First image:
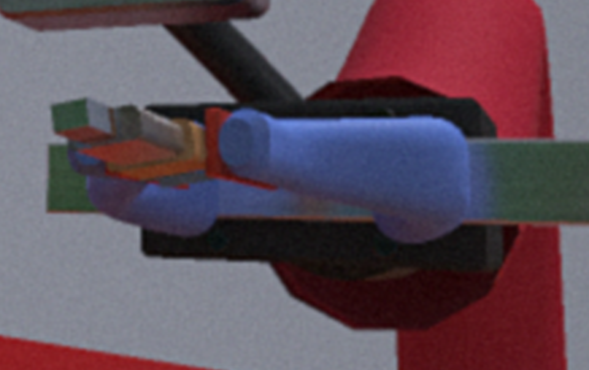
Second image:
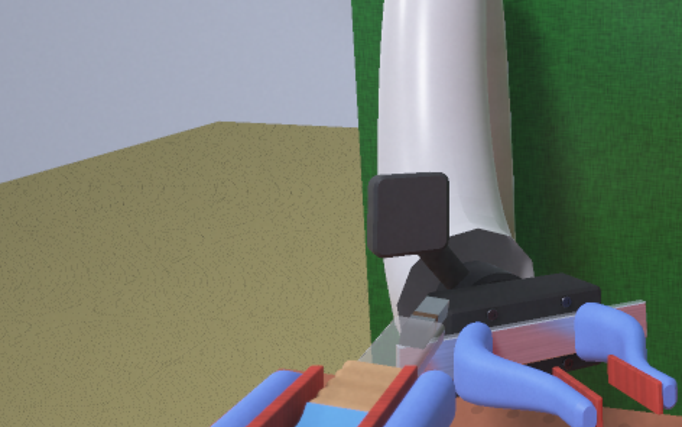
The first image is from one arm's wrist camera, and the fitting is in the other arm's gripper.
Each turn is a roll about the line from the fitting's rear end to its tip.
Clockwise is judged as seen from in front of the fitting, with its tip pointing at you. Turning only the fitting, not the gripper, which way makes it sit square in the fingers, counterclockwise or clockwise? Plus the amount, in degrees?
Clockwise, 10°
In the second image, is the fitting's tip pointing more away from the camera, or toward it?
Away
